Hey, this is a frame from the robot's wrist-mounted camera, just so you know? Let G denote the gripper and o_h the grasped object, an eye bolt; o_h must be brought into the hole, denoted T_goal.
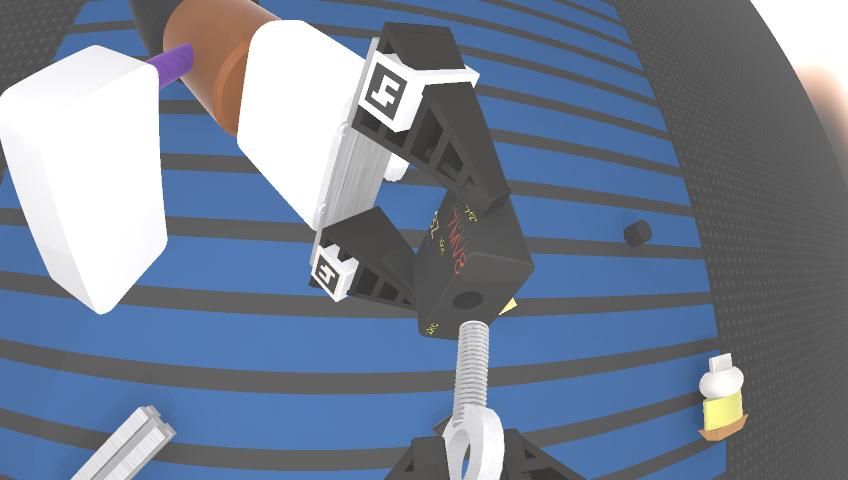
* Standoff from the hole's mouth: 9.9 mm
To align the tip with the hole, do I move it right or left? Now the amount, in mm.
0.4 mm left
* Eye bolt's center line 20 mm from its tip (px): (470, 397)
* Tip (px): (474, 328)
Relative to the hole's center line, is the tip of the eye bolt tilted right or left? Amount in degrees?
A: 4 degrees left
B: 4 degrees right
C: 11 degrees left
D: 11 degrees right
D
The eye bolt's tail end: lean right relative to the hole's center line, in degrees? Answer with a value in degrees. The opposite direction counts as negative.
-11
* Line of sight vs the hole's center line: 54 degrees
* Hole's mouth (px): (468, 301)
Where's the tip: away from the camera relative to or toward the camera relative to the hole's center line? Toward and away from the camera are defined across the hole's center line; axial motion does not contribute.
Toward
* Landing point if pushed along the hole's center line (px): (468, 298)
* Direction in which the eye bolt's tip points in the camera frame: [0.12, -0.69, 0.71]
